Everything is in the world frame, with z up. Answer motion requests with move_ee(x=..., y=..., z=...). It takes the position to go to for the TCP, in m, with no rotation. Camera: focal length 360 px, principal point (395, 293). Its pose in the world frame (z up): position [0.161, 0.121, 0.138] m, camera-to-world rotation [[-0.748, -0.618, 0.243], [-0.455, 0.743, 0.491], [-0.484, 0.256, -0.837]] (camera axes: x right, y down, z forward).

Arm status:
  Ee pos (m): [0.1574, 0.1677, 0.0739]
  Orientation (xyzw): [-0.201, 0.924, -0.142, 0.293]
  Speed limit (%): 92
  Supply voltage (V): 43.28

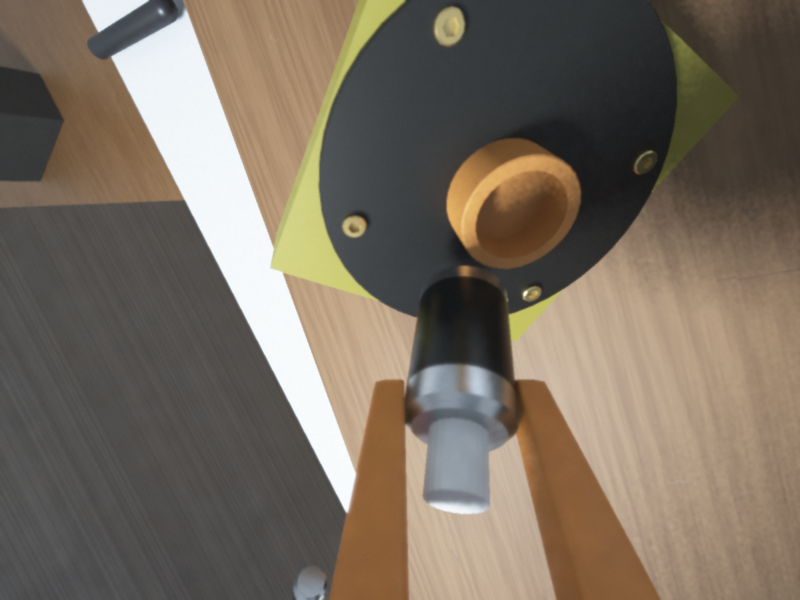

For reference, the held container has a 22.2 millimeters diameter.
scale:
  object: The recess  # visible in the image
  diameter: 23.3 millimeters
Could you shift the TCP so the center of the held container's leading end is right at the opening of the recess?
move_ee(x=0.1573, y=0.1443, z=0.0696)

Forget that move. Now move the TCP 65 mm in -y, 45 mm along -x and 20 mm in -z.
move_ee(x=0.1124, y=0.1027, z=0.0539)
